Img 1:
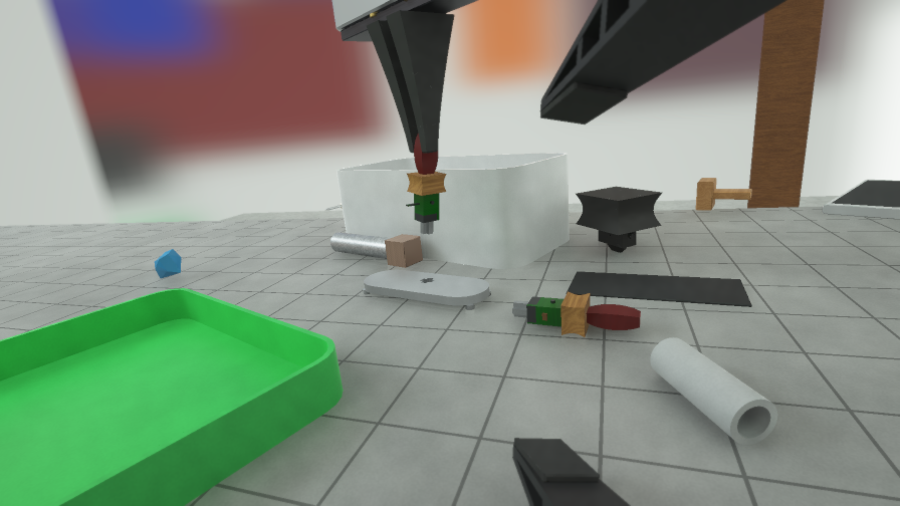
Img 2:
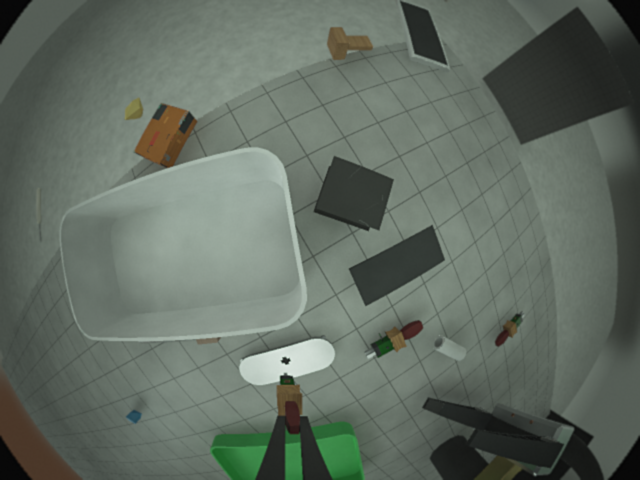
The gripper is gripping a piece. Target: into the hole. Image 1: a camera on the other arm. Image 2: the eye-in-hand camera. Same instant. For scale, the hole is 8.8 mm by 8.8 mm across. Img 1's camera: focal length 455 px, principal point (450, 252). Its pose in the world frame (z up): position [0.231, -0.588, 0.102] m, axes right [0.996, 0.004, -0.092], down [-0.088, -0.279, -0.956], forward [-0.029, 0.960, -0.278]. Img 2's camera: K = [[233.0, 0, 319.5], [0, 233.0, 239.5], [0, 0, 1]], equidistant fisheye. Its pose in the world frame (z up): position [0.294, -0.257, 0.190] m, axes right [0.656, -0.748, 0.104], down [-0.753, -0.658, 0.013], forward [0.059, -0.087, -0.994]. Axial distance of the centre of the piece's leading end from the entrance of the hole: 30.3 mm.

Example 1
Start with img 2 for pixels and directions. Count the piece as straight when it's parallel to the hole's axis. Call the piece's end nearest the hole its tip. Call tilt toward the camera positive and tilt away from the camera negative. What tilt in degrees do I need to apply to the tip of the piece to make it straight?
+3°
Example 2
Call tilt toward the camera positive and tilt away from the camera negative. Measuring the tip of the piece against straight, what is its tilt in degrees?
-3°
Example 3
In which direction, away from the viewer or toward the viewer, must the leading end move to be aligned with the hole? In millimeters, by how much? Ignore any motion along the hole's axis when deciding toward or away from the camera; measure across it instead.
3.4 mm away
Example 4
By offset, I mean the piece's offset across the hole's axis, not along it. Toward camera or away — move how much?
3.4 mm away from the camera.
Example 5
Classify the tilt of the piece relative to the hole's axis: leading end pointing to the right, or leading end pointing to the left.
left
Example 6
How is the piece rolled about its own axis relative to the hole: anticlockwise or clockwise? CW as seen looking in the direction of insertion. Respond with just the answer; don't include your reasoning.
clockwise
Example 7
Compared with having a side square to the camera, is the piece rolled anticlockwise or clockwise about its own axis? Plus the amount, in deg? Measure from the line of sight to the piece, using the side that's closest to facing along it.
Hard to tell from this view: somewhere between 23° clockwise and 10° anticlockwise. I'd look again from closer, or from another side.
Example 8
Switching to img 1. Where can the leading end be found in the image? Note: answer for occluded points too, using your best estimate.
(427, 232)
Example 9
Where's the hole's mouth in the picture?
(427, 280)
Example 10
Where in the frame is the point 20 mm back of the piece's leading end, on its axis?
(426, 200)
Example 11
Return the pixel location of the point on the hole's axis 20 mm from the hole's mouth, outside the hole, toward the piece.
(423, 249)
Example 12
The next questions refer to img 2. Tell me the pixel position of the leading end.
(285, 376)
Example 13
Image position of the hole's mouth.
(285, 360)
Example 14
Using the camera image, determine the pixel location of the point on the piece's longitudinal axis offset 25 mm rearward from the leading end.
(288, 395)
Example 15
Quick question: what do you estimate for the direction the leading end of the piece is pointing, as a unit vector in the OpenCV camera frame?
[-0.21, 0.03, 0.98]
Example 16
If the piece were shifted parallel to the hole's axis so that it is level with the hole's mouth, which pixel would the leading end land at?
(286, 357)
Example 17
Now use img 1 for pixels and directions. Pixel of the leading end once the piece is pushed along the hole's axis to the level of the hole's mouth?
(432, 279)
